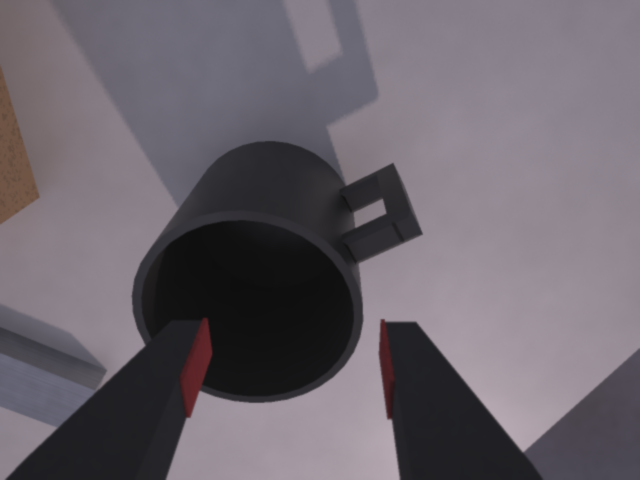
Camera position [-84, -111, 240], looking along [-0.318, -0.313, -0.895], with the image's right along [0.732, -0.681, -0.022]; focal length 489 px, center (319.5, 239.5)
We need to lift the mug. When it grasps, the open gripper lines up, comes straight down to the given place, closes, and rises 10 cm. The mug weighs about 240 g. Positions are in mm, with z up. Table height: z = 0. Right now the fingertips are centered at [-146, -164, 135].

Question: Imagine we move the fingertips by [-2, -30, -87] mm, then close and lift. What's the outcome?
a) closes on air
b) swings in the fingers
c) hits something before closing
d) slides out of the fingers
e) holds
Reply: e
